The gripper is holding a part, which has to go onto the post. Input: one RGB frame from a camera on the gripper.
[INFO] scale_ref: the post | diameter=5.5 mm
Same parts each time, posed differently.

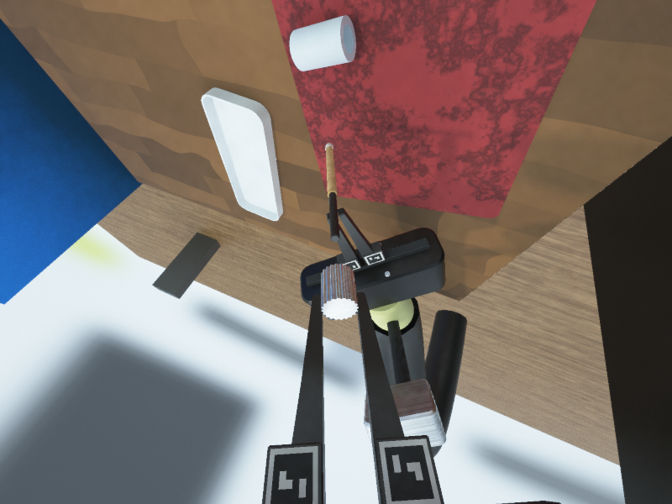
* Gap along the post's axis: 28.2 mm

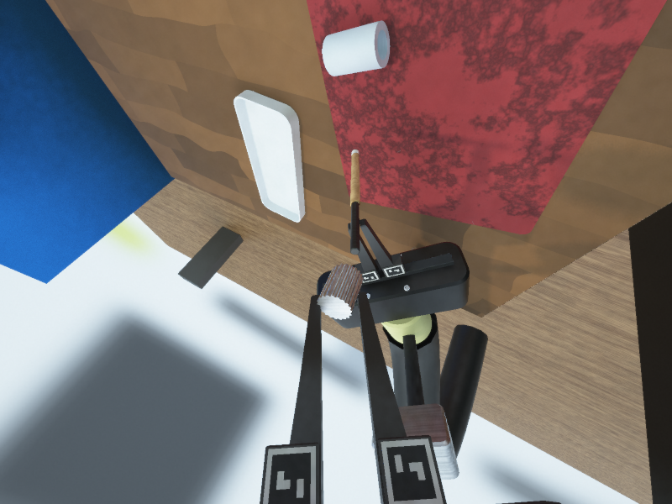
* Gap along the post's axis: 20.6 mm

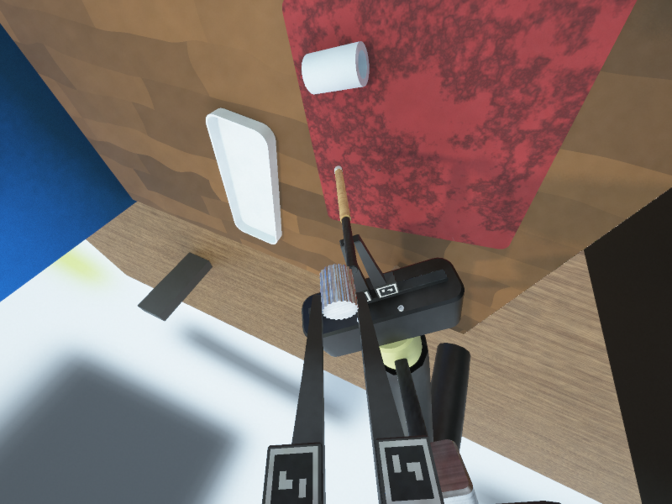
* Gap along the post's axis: 1.6 mm

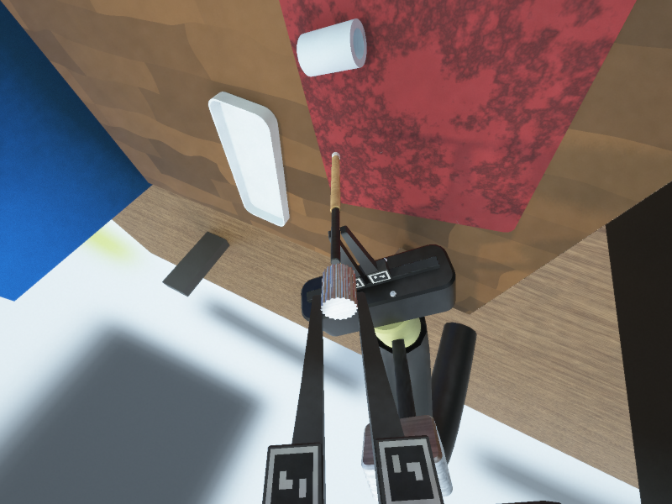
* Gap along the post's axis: 9.9 mm

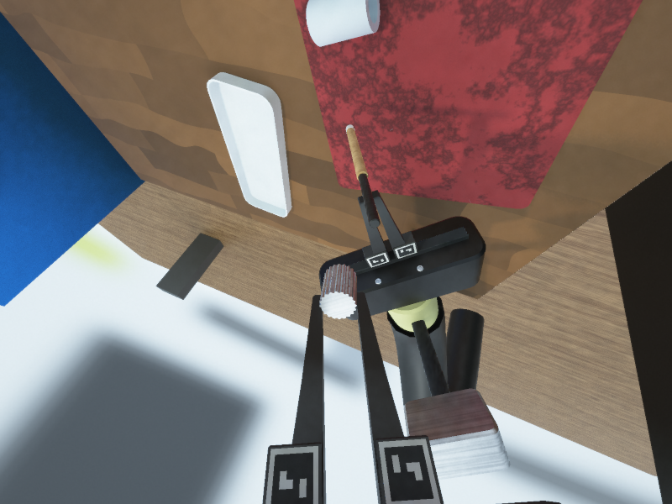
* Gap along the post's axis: 13.2 mm

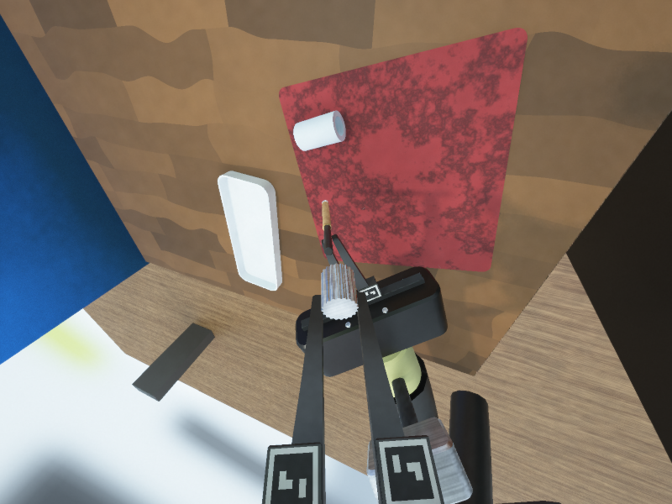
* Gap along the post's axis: 31.4 mm

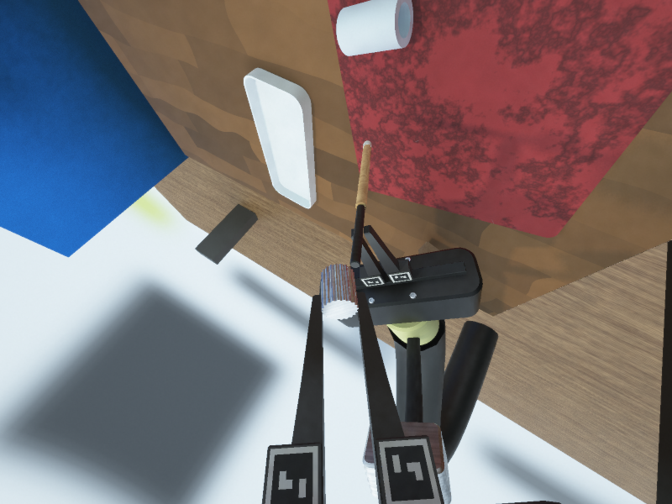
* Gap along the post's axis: 7.7 mm
